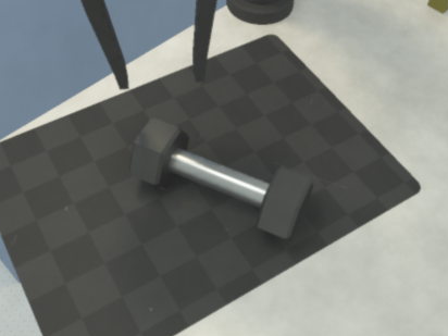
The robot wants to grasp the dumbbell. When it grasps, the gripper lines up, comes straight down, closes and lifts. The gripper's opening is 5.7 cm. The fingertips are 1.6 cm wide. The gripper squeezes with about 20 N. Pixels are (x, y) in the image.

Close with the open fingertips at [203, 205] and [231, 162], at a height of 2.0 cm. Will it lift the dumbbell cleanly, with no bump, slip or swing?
Yes.
